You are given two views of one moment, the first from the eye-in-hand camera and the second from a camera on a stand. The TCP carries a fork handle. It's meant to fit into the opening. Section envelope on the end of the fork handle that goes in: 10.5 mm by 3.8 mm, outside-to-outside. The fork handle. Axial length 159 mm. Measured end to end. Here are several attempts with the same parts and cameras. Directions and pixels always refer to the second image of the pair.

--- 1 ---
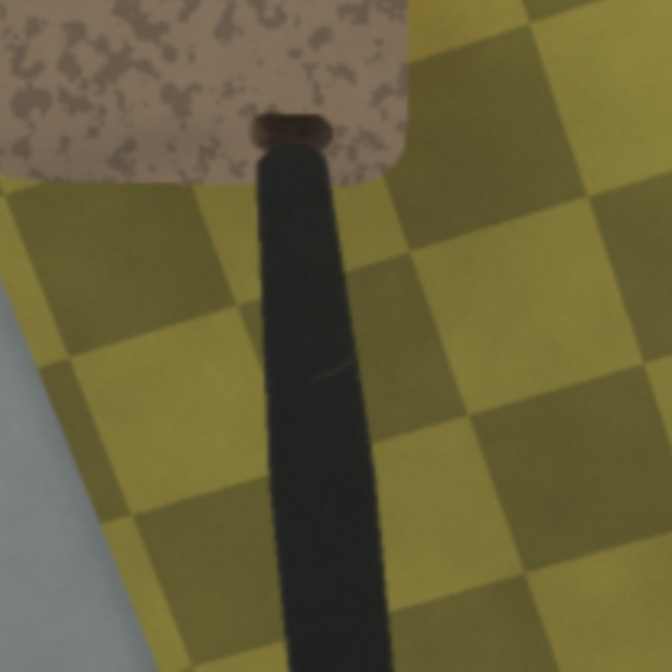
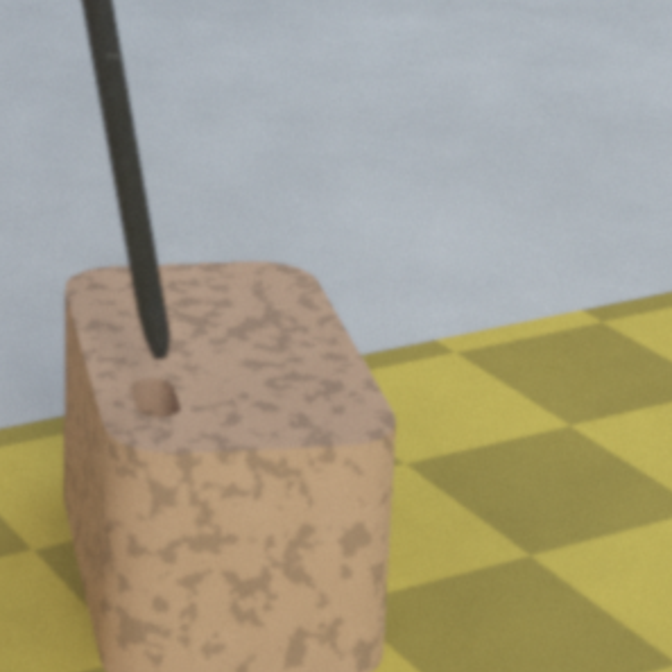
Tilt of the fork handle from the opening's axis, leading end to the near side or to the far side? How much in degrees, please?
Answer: 9° to the far side

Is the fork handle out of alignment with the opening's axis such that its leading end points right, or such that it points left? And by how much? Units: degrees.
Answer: 10° right

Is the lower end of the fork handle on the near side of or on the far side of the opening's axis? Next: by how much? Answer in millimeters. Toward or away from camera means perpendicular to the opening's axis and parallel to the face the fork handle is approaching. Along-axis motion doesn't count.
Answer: 0.5 mm to the near side

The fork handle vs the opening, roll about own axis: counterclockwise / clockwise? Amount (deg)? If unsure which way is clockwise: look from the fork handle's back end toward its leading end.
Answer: 0°

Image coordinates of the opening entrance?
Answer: (155, 397)

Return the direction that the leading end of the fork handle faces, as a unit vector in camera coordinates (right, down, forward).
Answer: [0.16, 0.88, 0.44]

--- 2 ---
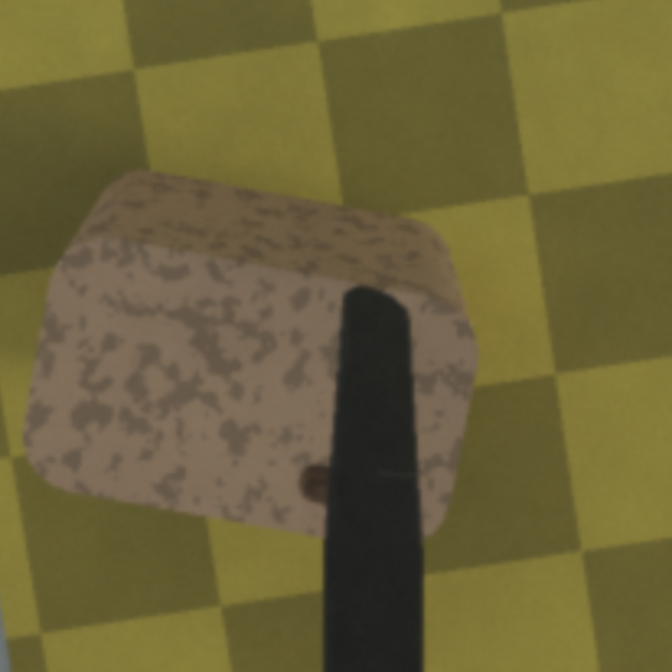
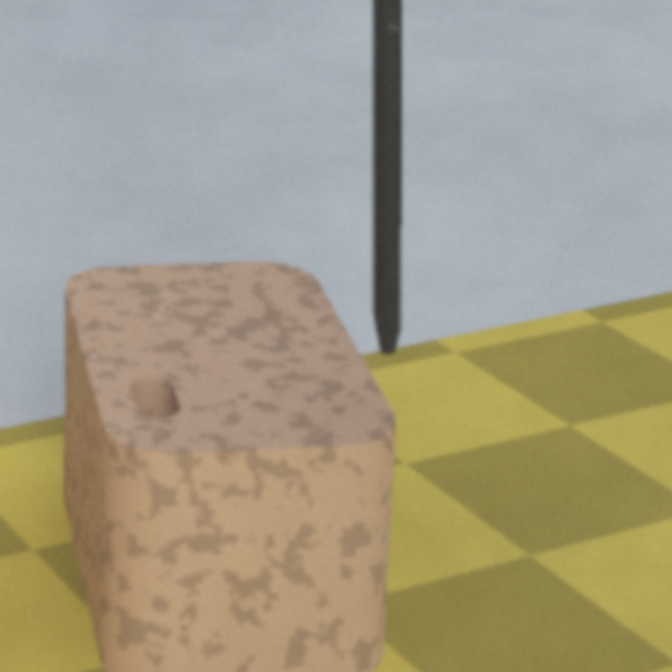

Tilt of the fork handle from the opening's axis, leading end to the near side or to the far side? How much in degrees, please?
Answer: 2° to the near side

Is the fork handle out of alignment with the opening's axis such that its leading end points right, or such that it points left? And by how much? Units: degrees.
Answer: 3° right

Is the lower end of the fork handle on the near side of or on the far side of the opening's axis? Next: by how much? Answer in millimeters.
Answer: 7.6 mm to the far side

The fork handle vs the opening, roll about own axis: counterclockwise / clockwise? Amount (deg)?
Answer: 10° clockwise

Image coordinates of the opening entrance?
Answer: (155, 397)

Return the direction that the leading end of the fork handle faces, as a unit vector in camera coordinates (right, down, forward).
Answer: [0.03, 0.96, 0.27]

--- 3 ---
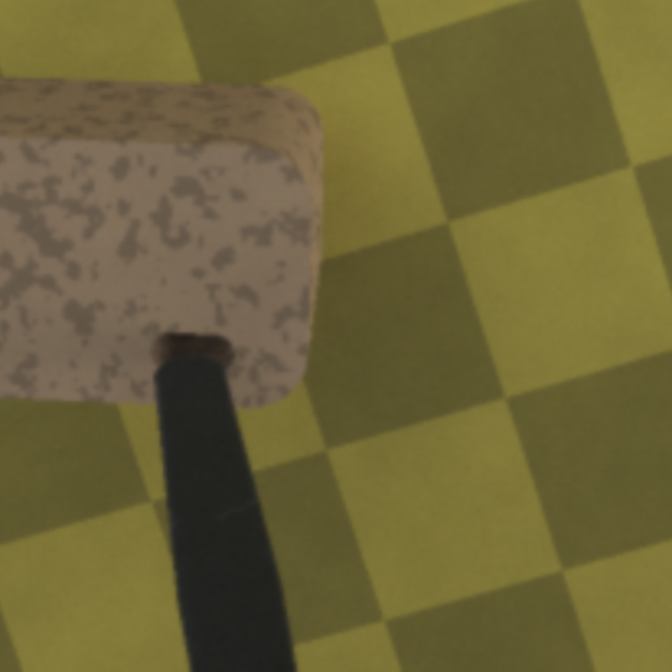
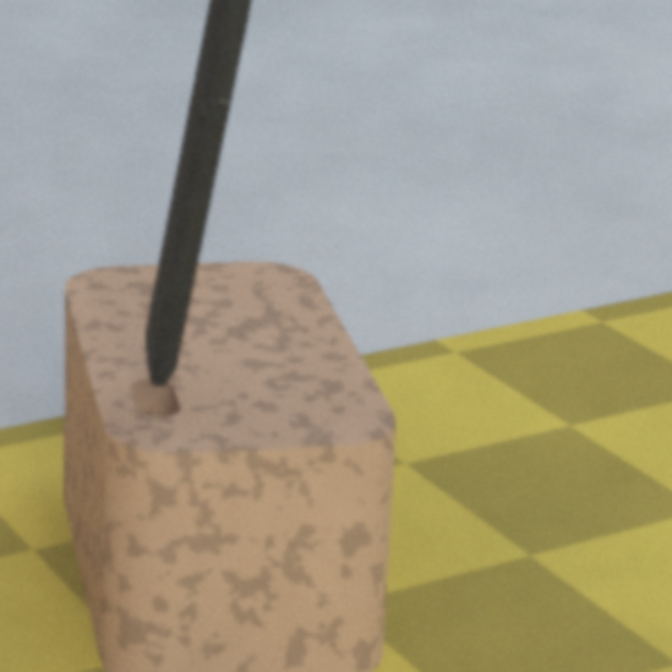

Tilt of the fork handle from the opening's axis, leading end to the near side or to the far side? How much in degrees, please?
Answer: 12° to the far side

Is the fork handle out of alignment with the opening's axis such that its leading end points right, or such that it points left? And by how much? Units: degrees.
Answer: 8° left

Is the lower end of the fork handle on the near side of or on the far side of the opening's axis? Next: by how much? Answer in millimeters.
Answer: 0.1 mm to the far side

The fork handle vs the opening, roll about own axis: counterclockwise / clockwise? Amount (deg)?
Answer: 1° counterclockwise

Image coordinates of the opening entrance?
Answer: (155, 397)

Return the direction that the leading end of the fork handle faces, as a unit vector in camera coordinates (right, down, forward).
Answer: [-0.14, 0.85, 0.50]

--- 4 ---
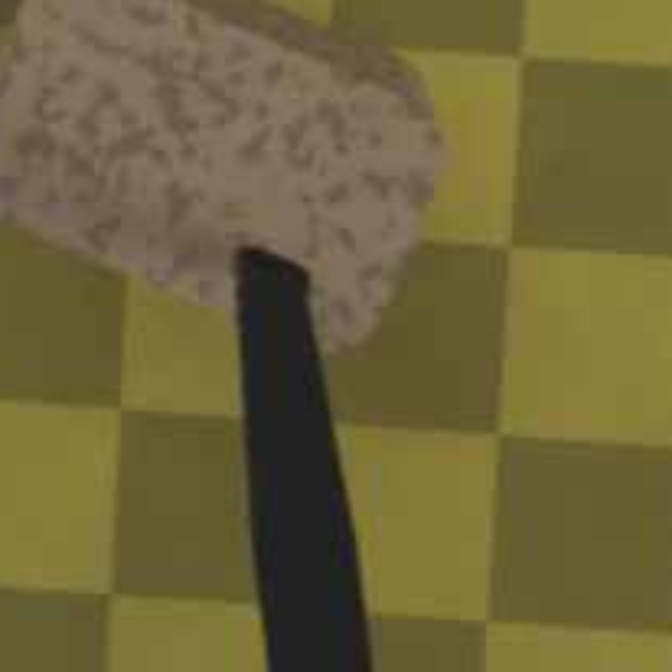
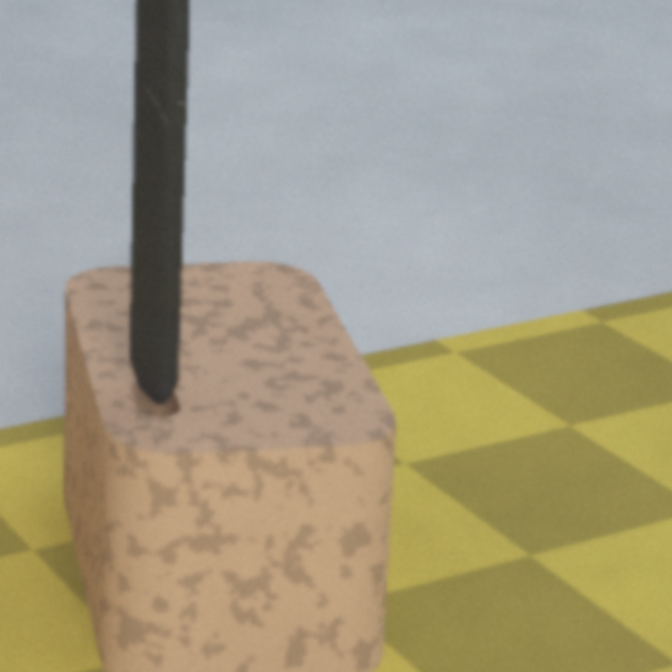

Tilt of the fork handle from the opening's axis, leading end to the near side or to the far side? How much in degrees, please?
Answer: 9° to the far side

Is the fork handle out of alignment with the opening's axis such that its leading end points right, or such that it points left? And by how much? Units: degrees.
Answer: 0°

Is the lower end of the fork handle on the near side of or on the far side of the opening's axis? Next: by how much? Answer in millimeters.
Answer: 0.0 mm

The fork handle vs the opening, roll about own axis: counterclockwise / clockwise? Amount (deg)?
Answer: 22° counterclockwise

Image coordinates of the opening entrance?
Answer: (155, 397)

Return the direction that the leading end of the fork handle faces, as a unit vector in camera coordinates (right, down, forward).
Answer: [-0.01, 0.89, 0.45]

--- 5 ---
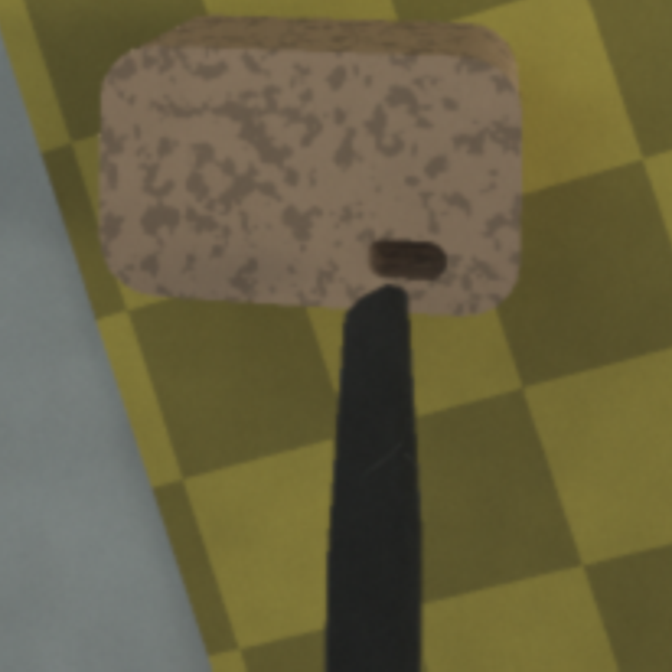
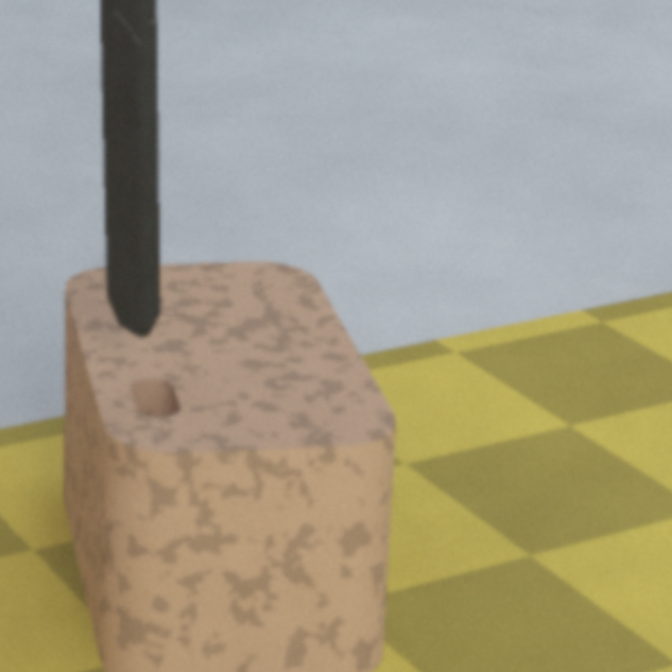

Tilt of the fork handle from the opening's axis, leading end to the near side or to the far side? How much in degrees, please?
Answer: 6° to the far side

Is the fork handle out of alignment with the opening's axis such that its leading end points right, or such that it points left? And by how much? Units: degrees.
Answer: 2° right

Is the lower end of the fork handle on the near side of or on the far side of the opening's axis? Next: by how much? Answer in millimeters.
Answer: 3.4 mm to the far side

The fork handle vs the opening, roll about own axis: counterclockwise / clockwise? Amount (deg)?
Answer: 29° counterclockwise

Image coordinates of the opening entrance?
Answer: (155, 397)

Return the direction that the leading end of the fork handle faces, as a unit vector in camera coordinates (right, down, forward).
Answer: [0.02, 0.92, 0.40]

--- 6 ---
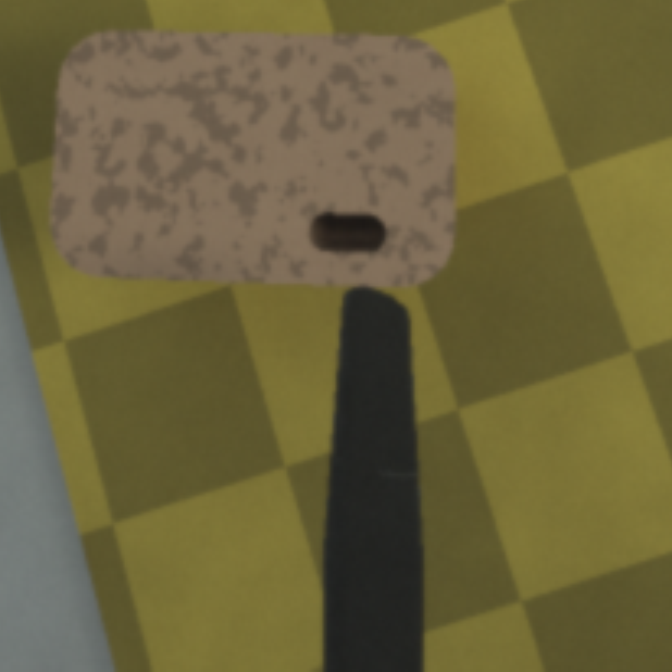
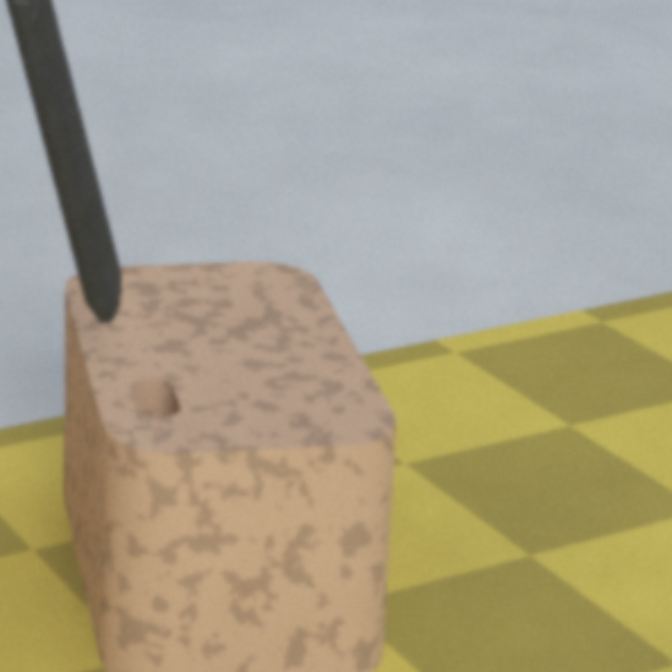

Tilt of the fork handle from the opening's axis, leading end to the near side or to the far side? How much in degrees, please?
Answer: 4° to the far side

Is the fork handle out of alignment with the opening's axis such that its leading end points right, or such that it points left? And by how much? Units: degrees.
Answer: 14° right

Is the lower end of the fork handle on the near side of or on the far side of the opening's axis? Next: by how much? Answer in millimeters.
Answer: 6.5 mm to the near side

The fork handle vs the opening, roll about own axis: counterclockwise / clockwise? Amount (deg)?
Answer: 21° clockwise

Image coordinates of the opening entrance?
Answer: (155, 397)

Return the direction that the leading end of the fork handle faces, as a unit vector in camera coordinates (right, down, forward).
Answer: [0.23, 0.91, 0.36]
